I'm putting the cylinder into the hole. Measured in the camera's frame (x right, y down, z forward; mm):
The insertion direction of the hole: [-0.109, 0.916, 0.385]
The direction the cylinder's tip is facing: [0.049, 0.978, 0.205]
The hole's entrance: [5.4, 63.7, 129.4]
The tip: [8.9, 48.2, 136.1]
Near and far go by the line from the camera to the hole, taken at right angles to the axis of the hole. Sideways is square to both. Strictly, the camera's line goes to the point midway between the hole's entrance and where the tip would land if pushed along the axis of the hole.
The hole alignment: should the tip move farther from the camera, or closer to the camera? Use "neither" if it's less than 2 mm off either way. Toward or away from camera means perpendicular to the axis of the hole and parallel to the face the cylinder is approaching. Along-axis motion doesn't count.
Closer
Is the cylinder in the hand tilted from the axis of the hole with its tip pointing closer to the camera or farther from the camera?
Closer
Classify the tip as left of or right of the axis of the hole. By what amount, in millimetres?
0.0 mm
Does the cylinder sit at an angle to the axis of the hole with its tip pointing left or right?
Right
